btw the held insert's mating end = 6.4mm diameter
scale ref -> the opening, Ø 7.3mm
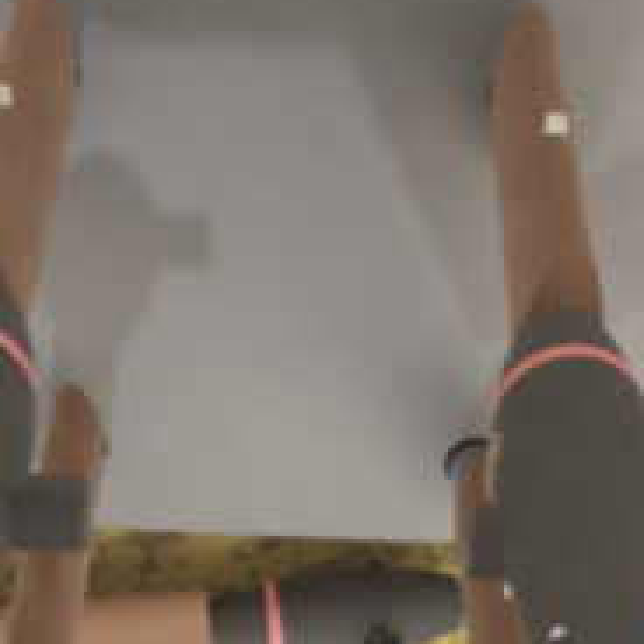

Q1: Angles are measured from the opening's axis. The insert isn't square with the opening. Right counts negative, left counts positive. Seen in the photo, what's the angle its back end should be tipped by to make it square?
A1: 2°
